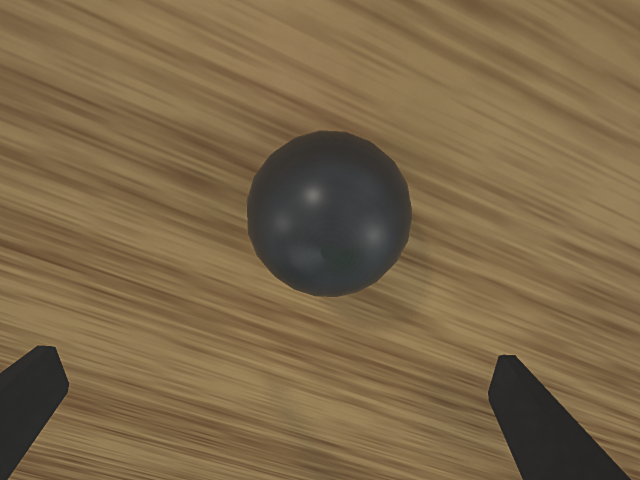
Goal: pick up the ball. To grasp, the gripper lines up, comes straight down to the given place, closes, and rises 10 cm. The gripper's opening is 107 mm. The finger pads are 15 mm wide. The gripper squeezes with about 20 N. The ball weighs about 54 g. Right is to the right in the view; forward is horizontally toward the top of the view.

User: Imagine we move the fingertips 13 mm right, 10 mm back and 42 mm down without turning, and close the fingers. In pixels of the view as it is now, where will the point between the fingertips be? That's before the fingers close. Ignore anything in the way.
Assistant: [327, 303]

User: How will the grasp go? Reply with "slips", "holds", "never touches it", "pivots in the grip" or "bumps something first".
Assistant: slips

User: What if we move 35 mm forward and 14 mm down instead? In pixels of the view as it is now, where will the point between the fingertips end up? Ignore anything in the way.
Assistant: [277, 218]

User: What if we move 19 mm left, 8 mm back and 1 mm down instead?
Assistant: [208, 391]

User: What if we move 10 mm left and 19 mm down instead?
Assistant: [249, 320]

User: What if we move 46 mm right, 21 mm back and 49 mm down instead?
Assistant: [413, 318]
